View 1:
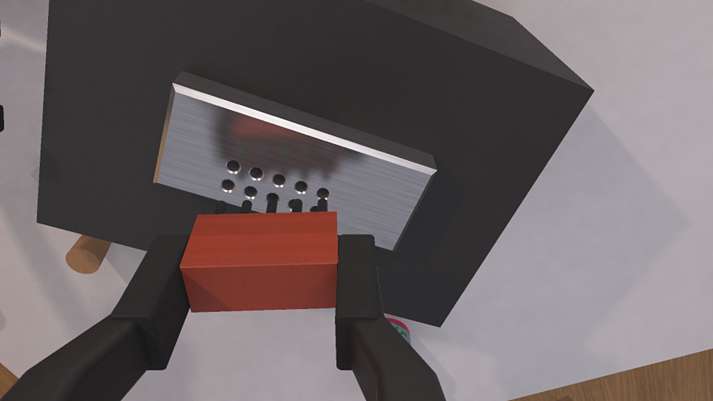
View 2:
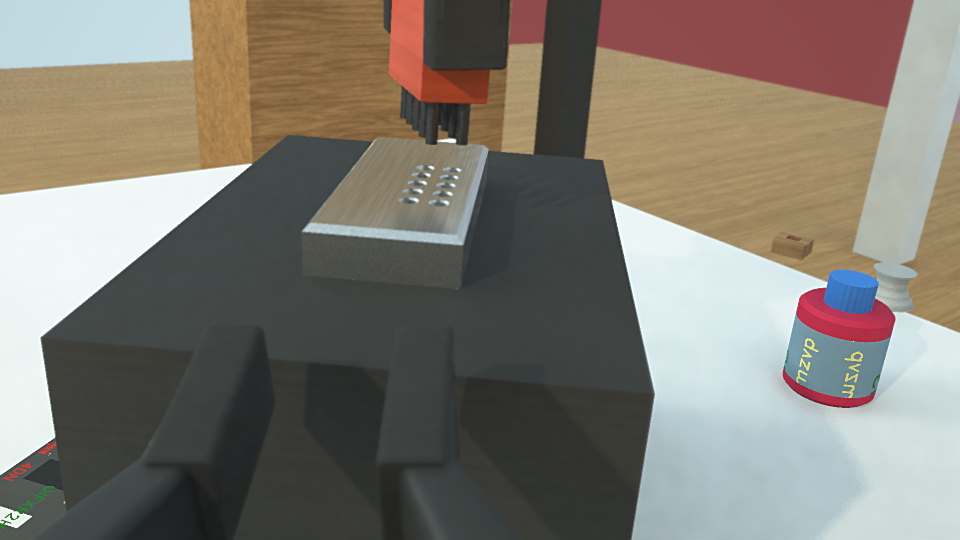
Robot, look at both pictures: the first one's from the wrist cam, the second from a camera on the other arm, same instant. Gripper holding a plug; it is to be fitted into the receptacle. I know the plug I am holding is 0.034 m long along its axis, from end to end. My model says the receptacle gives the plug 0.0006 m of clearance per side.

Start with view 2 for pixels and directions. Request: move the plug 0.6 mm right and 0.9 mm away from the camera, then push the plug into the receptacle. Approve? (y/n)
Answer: No. That move goes the wrong way. Twist the plug 21 degrees clockwise, as seen from its tail end. Shift the plug 0.6 mm right and 0.9 mm towards the camera. Then guide it straight in.
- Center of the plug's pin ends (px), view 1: (273, 213)
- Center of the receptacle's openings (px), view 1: (275, 190)
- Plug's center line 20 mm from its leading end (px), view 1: (267, 253)
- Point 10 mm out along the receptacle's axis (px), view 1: (272, 205)
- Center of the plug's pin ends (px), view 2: (431, 130)
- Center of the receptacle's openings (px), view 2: (431, 184)
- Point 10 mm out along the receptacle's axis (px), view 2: (433, 149)
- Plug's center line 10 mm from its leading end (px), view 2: (434, 93)
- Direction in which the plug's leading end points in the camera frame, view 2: [-0.08, 0.93, 0.35]
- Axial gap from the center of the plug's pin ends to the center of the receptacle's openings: 15.0 mm
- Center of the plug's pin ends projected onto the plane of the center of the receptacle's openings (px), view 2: (429, 183)
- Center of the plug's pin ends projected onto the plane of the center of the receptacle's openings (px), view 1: (278, 189)
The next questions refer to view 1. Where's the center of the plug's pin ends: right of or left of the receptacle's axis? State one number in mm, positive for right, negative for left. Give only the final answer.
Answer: 0.9
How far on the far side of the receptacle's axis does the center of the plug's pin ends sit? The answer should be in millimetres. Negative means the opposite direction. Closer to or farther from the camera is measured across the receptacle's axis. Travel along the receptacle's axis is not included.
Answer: -0.6
